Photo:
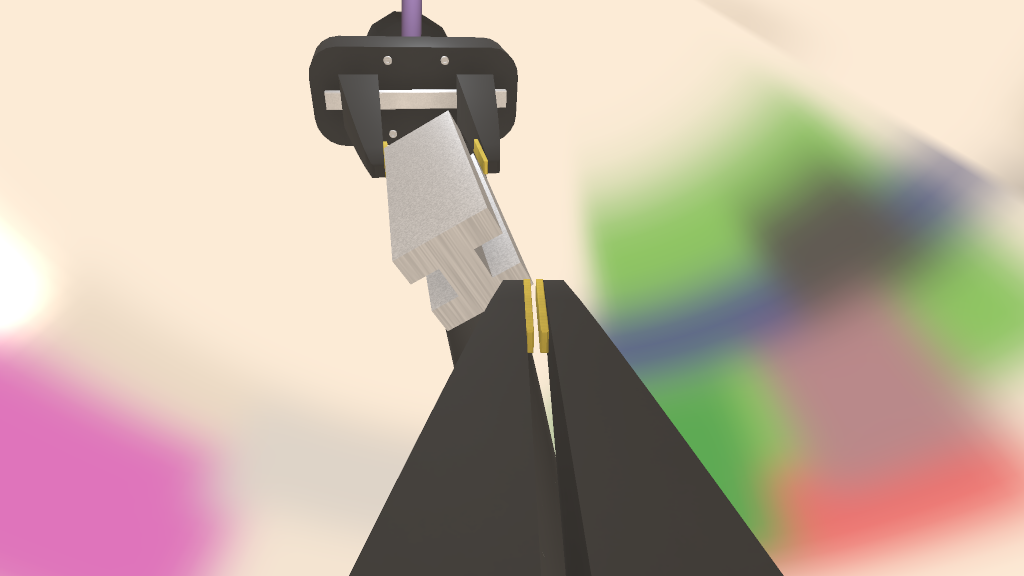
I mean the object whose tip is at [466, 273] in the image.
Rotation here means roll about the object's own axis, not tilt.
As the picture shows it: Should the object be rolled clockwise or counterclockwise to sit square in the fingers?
Clockwise
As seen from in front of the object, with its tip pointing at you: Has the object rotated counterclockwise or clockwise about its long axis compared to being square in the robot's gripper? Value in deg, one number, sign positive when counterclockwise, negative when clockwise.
29
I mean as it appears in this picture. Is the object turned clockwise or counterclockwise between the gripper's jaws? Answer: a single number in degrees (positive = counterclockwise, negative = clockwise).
29
